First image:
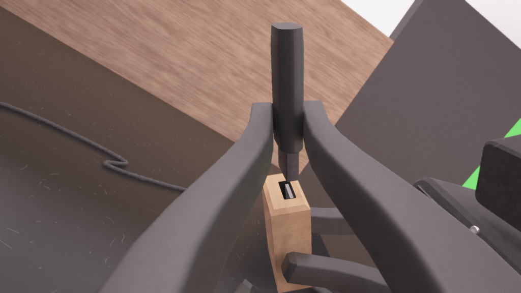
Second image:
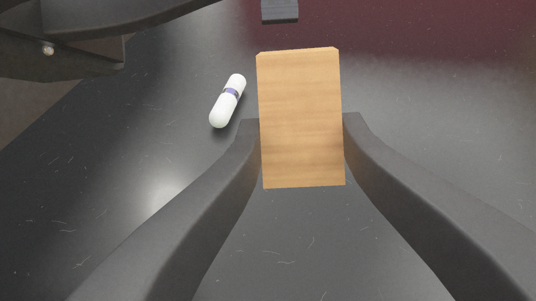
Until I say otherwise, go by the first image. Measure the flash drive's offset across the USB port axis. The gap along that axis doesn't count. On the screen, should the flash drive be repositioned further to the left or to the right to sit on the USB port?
It should be repositioned further to the left.
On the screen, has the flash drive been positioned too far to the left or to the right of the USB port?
It has been positioned too far to the right.
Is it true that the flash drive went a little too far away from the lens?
No
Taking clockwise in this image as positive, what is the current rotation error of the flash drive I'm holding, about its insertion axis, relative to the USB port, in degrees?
-3°
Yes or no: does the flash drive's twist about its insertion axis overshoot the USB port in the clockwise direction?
No
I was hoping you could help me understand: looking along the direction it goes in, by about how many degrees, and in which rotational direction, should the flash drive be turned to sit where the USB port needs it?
3° clockwise
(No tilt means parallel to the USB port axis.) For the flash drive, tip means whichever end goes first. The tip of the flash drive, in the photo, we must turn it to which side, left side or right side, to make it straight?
right
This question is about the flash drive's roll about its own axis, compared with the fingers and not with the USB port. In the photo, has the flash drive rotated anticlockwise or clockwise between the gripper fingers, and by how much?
It has rotated 14° anticlockwise between the fingers.
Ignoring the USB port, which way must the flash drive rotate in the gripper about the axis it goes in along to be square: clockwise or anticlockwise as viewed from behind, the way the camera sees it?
clockwise
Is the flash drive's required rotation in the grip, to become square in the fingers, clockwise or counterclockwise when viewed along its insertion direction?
Clockwise
